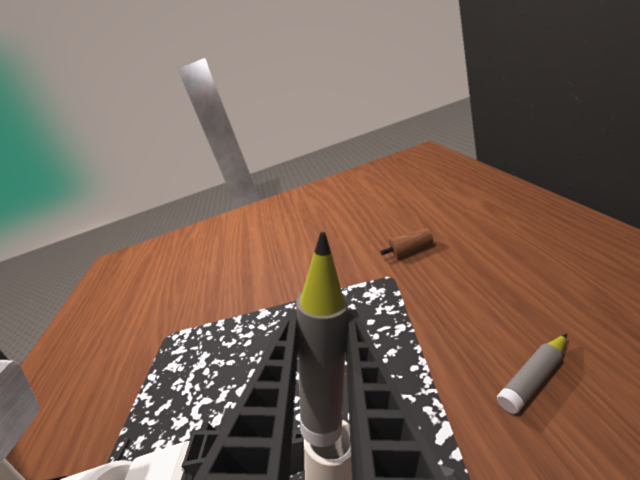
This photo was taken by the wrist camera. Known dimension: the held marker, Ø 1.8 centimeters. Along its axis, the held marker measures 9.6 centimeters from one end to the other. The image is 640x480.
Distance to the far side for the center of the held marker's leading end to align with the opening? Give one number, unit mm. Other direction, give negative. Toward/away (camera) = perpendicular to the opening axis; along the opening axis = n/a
+3.4

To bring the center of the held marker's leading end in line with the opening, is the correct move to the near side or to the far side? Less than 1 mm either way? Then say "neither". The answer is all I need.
Far side

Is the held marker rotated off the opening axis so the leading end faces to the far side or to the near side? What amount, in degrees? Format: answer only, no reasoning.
0°

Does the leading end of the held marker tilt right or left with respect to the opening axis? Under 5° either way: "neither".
neither

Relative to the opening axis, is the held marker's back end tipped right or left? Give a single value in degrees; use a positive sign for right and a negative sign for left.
0

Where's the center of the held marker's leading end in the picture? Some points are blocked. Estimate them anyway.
(321, 428)

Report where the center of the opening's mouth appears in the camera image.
(330, 439)

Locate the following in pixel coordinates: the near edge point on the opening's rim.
(330, 458)

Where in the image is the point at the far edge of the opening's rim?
(330, 421)

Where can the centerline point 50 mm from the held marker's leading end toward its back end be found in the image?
(321, 343)

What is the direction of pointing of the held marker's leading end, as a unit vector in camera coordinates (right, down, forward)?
[0.01, 0.87, 0.49]

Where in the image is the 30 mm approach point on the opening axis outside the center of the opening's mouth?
(331, 394)

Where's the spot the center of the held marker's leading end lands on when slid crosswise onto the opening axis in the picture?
(330, 422)

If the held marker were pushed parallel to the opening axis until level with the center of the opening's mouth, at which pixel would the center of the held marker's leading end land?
(321, 445)
